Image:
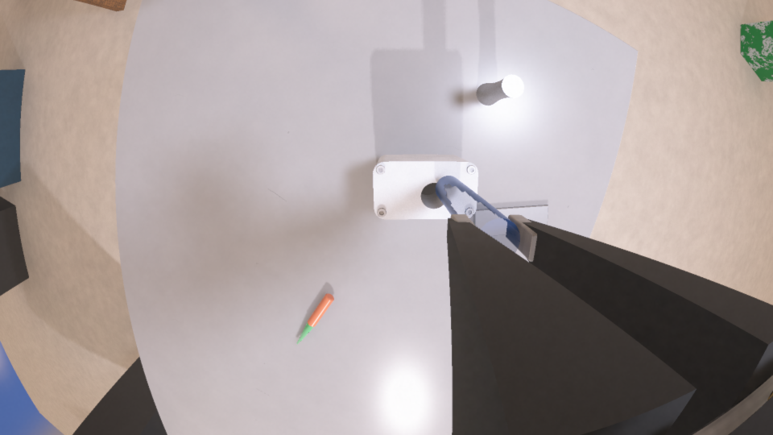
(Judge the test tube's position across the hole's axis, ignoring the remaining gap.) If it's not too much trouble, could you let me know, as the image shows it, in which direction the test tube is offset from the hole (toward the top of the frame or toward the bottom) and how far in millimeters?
Toward the top of the frame, 6.6 mm
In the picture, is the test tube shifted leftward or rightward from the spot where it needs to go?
It's shifted rightward.
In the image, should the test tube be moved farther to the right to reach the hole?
No
